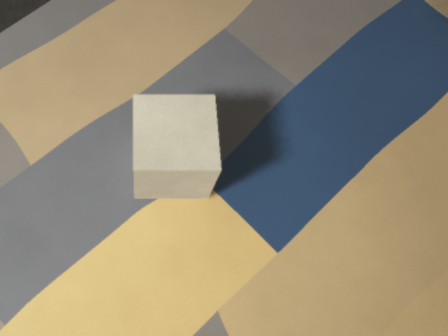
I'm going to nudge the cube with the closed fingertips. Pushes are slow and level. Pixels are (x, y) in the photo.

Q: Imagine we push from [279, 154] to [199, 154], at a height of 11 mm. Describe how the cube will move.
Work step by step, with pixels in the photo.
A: In the photo, it goes mostly left.
The center of mass is at [172, 149]. Projected to the push's height, it's at [171, 154].
The push's line passes through the center of mass.
Pushing left, through the center of mass, slides it with almost no turn.
Answer: It slides along with almost no turn.
